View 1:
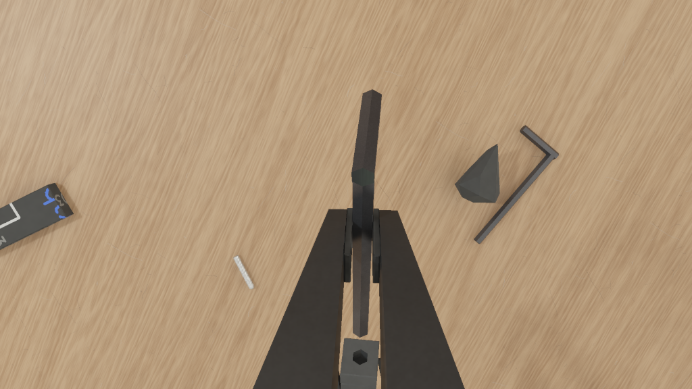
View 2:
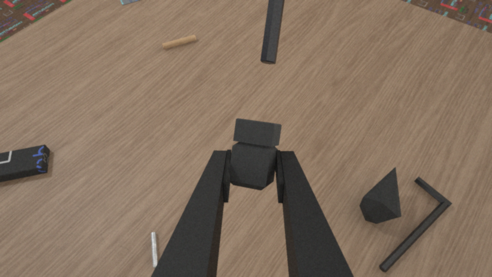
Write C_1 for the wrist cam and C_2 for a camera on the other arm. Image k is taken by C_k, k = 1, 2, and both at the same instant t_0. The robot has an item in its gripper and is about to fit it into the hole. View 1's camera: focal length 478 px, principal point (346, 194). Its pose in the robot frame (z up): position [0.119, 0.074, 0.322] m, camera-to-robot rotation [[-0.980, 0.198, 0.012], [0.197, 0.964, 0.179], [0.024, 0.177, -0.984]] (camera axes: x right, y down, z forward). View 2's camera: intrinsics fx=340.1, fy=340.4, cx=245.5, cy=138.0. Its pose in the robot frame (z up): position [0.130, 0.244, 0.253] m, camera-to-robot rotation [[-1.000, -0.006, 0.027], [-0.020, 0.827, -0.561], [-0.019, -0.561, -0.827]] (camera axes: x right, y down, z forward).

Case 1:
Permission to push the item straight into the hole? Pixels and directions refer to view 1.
Yes. It's lined up and straight, so slide it straight in.
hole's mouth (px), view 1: (360, 357)
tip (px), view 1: (360, 330)
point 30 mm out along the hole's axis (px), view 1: (361, 318)
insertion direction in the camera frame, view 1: [0.01, 0.68, 0.73]
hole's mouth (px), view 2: (259, 121)
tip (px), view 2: (267, 62)
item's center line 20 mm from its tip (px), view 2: (275, 7)
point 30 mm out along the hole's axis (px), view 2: (271, 39)
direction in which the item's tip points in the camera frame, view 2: [-0.14, 0.99, 0.05]
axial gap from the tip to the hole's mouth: 21.4 mm
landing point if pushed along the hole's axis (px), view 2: (259, 121)
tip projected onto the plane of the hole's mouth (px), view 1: (359, 356)
